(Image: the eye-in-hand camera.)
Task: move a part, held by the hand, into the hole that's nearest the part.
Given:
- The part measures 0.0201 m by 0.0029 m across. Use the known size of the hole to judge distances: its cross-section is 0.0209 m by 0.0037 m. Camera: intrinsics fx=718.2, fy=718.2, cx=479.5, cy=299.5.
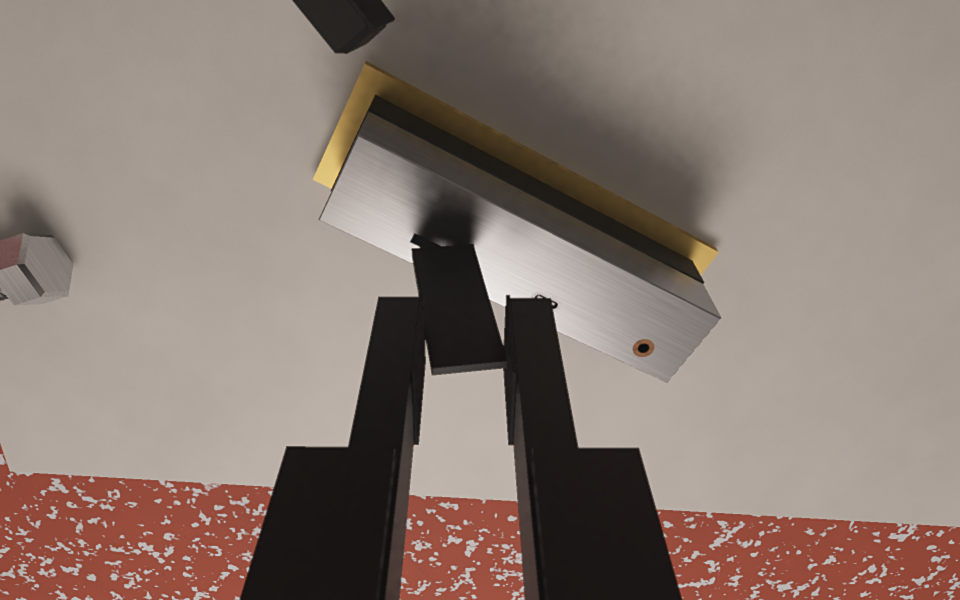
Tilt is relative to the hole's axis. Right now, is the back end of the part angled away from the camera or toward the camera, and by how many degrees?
Away from the camera, 7 degrees
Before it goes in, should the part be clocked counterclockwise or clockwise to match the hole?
clockwise
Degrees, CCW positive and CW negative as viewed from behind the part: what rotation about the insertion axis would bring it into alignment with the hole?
-27°
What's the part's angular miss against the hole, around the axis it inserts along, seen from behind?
27 degrees counterclockwise
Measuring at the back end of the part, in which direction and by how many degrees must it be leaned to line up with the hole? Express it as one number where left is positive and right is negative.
+11°
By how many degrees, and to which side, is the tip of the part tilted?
11° to the left
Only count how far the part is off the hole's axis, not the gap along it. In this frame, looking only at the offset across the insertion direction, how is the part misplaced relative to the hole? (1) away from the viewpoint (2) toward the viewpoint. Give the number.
2
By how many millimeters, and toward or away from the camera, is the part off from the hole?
1.8 mm toward the camera.
